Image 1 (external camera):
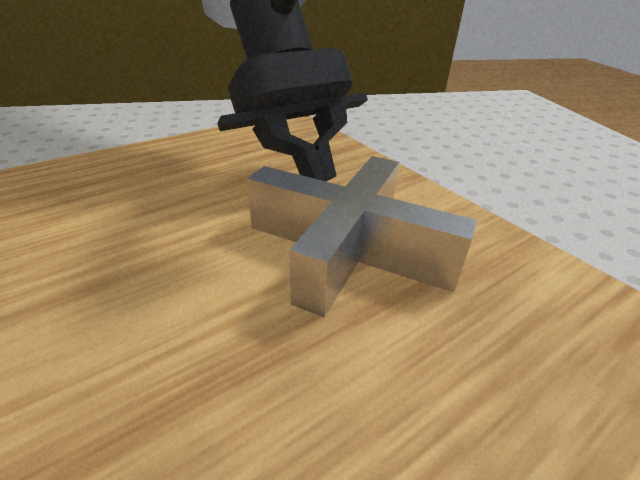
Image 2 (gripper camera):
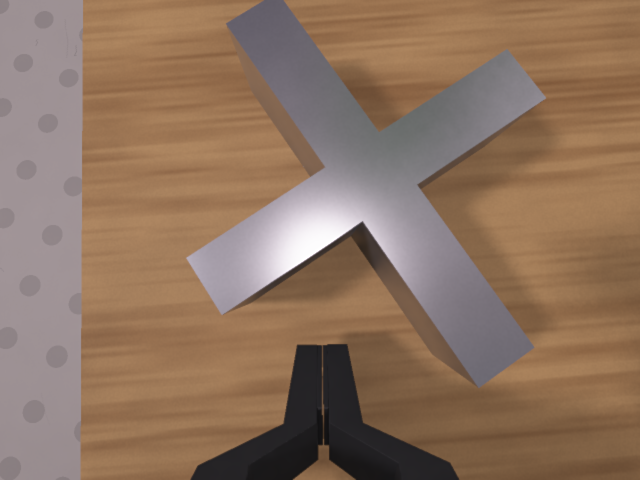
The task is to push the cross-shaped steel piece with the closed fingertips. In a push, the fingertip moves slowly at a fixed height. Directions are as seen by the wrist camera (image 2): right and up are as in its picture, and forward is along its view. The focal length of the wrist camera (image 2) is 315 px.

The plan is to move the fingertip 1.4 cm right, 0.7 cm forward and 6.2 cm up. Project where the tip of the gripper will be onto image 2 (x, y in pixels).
(362, 175)

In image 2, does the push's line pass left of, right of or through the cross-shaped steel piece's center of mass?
Through it

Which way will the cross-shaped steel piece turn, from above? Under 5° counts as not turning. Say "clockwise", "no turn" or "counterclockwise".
no turn
